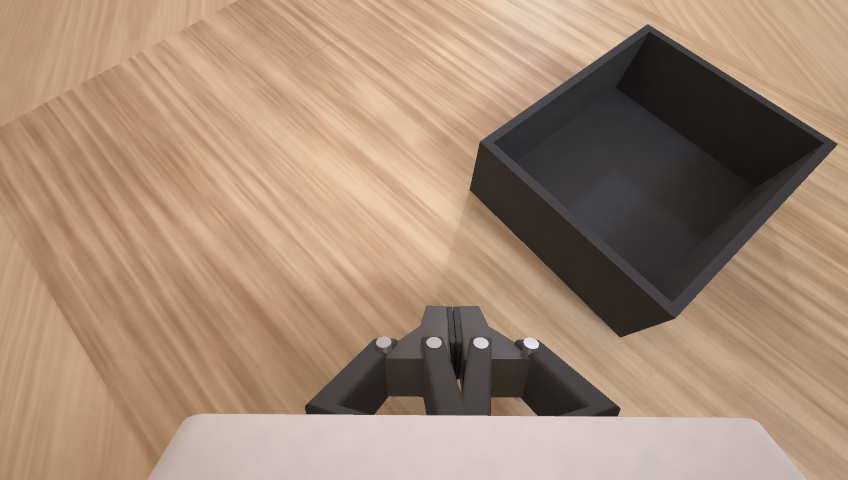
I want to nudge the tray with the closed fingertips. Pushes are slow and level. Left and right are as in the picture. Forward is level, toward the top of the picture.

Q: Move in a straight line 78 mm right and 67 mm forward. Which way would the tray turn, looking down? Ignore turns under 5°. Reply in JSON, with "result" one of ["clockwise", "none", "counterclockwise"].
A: {"result": "none"}

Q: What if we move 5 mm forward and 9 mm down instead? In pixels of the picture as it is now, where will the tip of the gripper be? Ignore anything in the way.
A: (449, 314)
